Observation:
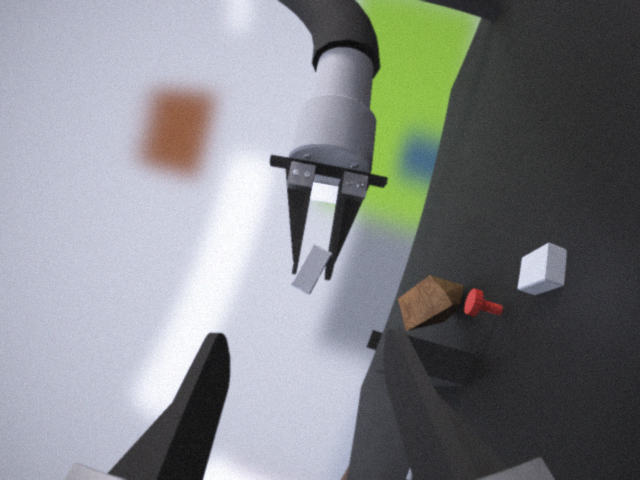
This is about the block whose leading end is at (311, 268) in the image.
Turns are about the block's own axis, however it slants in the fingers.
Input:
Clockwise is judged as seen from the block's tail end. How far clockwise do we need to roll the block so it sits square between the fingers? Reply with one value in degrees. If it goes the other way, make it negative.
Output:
19

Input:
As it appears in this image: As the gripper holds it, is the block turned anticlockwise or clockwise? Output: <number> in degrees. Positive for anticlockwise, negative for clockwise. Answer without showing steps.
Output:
-19
